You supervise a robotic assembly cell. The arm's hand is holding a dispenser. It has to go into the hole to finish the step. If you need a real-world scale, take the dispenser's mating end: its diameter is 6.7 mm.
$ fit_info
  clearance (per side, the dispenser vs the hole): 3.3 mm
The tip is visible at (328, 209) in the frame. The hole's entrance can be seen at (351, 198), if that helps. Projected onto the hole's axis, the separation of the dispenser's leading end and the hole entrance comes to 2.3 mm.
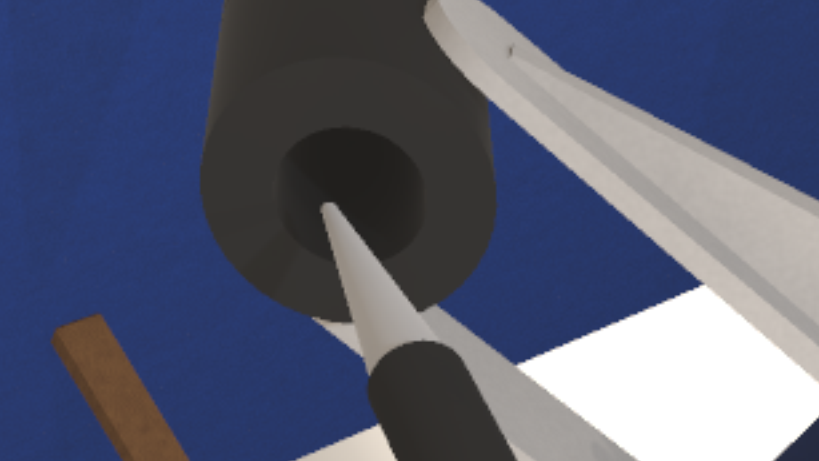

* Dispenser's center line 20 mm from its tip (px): (390, 331)
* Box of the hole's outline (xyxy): [273, 127, 427, 265]
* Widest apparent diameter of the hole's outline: 155 px
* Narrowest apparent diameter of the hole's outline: 135 px
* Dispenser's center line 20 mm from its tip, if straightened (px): (324, 331)
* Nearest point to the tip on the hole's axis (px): (350, 210)
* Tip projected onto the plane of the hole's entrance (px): (329, 196)
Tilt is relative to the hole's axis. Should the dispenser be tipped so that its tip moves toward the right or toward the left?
Its tip should move toward the right.
